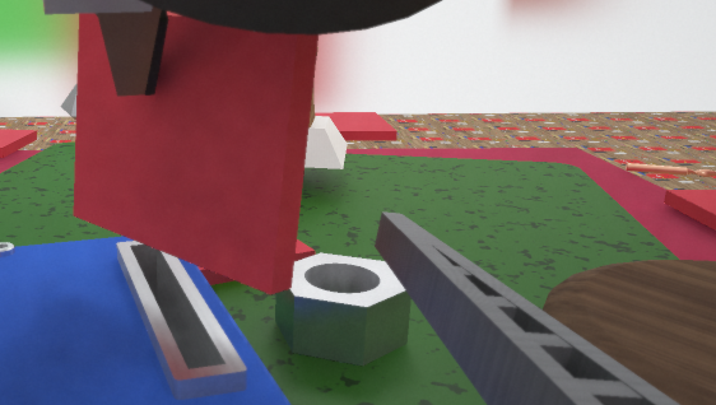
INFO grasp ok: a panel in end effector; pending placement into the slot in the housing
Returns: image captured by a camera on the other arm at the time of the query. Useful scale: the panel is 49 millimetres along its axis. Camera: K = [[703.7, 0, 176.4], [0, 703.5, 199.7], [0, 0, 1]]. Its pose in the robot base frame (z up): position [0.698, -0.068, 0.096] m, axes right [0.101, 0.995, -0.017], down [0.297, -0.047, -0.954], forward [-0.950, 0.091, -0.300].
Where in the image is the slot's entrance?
(169,293)
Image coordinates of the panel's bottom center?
(168,248)
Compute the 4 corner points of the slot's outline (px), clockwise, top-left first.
(129,245), (156,243), (226,363), (188,369)
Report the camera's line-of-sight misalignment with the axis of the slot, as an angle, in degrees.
65 degrees
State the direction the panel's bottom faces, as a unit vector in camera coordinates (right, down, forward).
[-0.06, 0.97, 0.24]
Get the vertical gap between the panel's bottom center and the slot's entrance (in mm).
11.3 mm
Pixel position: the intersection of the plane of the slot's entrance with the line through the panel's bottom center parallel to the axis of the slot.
(169,295)
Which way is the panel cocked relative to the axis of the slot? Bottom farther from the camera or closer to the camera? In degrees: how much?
closer, 4 degrees
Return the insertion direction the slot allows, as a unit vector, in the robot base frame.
[0.00, 0.00, -1.00]
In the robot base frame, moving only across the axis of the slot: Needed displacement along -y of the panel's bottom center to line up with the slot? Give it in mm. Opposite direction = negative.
0.0
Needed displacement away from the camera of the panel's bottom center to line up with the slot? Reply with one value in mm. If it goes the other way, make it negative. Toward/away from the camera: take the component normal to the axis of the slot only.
0.7
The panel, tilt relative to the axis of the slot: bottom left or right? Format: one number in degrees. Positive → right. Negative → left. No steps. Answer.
-5
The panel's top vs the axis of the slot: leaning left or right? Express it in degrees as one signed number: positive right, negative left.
5
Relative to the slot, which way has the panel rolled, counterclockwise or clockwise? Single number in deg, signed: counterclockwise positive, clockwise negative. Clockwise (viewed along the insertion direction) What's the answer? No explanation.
30
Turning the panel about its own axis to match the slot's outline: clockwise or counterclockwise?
clockwise
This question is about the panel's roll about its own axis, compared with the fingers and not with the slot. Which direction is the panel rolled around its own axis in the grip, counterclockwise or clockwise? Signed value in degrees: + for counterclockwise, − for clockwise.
30
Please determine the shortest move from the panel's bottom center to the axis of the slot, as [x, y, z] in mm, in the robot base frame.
[-0.7, 0.0, 0.0]
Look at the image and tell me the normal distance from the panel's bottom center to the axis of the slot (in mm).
0.7 mm
